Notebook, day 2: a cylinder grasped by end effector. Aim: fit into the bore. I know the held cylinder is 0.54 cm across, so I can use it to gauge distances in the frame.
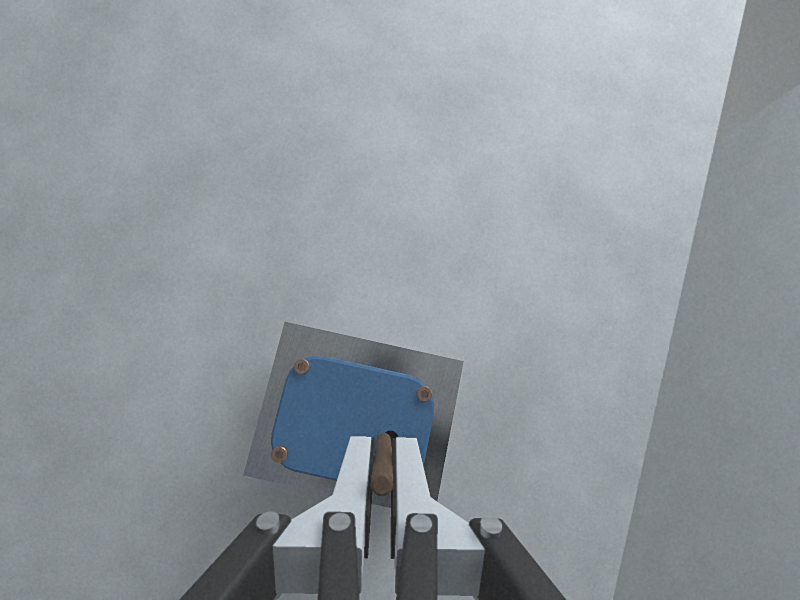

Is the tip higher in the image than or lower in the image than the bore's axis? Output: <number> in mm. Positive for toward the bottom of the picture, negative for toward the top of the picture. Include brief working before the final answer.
Tip at (383, 440), bore at (390, 438)
Gap along the axis ≈ 6.4 mm
Pushed straight in, it lands at (383, 436)
Its miss has a component of 2.0 px toward the top of the picture
Scale that way ≈ 2.71 px/mm
Offset = 2.0 / 2.71 = 0.7 mm
Final answer: -0.7
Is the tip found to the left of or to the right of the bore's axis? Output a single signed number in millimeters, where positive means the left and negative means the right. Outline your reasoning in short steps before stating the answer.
Tip at (383, 440), bore at (390, 438)
Gap along the axis ≈ 6.4 mm
Pushed straight in, it lands at (383, 436)
Its miss has a component of 6.8 px to the left
Scale that way ≈ 2.6 px/mm
Offset = 6.8 / 2.6 = 2.6 mm
Final answer: 2.6
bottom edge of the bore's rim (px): (390, 446)
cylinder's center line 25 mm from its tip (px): (382, 456)
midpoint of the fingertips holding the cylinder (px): (383, 455)
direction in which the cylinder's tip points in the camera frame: [-0.04, 0.16, 0.99]
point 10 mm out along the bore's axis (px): (390, 444)
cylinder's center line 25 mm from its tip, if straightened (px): (382, 456)
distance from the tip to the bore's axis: 2.7 mm
